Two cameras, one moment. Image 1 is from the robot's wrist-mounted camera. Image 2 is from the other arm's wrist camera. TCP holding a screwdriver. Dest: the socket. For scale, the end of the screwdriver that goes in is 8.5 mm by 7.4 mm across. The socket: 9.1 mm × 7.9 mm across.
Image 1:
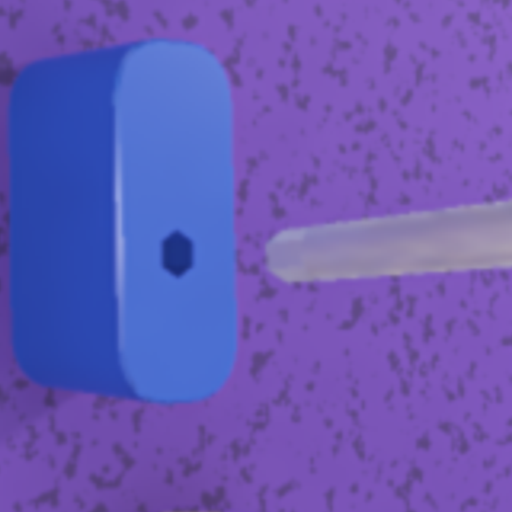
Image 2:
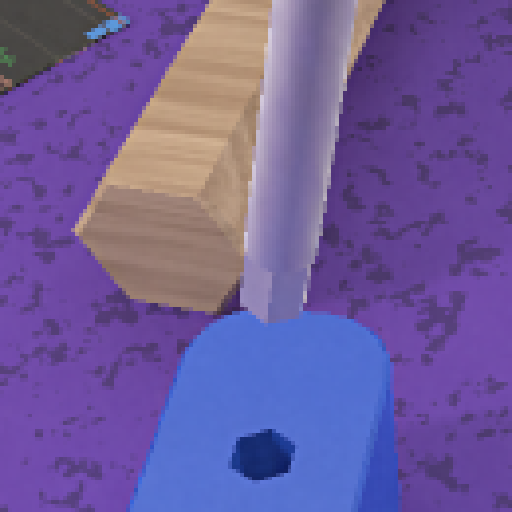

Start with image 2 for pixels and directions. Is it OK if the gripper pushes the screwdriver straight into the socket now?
Not yet. Tilt the screwdriver's tail end 9° to the left and 8° further from the camera, pivoting on its tip. Move the screwdriver 3.8 mm to the left and 1.1 mm further from the camera. Then guide it straight in.
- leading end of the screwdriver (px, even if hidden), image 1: [283, 256]
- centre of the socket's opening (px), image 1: [177, 253]
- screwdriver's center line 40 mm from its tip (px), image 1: [466, 238]
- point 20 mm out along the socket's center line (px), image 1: [260, 255]
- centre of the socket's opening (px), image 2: [263, 455]
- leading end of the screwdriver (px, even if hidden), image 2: [273, 299]
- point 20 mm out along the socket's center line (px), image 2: [248, 348]
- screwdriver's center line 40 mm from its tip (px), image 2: [307, 55]
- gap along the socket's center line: 28.7 mm
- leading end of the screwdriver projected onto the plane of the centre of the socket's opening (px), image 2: [293, 457]
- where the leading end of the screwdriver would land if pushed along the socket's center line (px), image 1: [161, 254]
